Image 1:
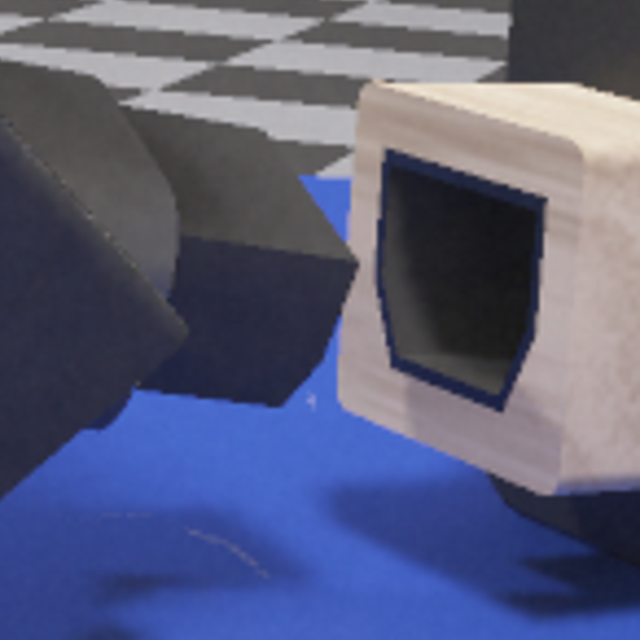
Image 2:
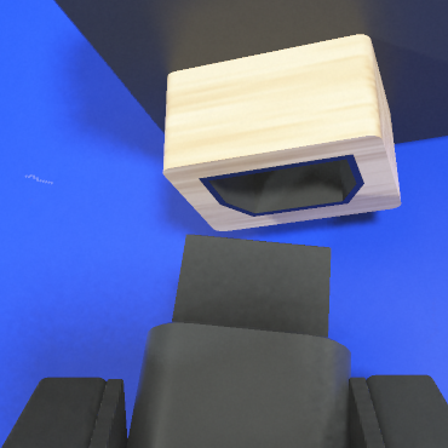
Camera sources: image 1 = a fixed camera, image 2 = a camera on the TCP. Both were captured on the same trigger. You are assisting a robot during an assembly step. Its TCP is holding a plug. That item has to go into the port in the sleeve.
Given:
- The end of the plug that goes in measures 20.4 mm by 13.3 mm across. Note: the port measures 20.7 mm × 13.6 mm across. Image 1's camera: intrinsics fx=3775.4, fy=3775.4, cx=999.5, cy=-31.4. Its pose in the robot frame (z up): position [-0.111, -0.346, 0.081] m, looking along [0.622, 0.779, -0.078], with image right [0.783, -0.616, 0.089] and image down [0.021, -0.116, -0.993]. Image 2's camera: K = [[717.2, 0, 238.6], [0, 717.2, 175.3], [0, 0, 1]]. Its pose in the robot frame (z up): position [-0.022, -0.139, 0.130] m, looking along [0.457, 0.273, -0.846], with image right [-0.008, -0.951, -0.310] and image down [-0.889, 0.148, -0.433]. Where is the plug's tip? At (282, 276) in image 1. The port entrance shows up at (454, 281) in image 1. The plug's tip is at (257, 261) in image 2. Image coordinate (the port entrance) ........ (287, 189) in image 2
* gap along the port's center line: 10.9 mm
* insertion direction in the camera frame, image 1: [0.78, 0.02, 0.62]
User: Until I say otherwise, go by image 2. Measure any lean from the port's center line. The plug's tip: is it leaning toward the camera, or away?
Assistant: away
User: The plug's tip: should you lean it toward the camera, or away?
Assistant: toward
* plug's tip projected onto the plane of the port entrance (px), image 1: (418, 272)
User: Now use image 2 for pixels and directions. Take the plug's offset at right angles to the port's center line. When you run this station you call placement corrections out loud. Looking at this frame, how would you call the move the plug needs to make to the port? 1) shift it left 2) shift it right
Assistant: 2
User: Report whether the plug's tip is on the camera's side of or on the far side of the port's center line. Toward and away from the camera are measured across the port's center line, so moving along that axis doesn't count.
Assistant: far side
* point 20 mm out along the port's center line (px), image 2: (293, 318)
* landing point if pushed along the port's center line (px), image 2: (255, 195)
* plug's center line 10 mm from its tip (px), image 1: (150, 257)
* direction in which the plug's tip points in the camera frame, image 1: [0.80, 0.18, 0.57]
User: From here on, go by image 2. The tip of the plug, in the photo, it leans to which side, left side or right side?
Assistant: right
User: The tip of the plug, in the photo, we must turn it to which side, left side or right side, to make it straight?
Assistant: left
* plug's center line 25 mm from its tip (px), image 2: (239, 435)
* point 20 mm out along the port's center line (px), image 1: (197, 289)
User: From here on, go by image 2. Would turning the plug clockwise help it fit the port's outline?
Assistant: No.
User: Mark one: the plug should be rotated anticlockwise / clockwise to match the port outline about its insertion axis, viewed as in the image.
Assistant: anticlockwise
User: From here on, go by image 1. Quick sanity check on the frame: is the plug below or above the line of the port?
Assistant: Above
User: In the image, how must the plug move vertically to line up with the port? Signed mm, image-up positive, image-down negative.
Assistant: -0.7 mm
